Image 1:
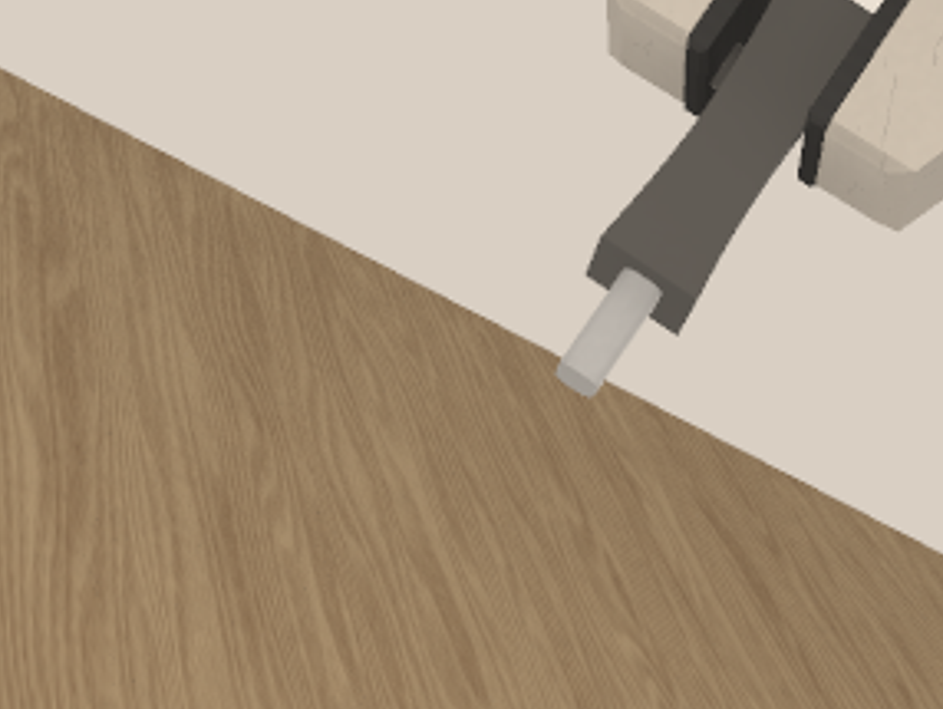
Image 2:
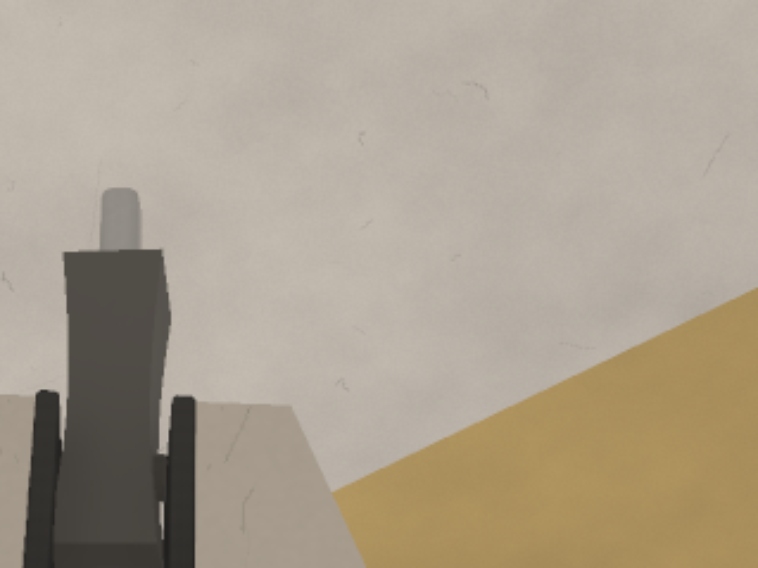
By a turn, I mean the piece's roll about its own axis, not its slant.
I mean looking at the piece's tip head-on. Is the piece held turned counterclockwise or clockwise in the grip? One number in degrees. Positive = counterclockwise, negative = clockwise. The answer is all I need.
-6
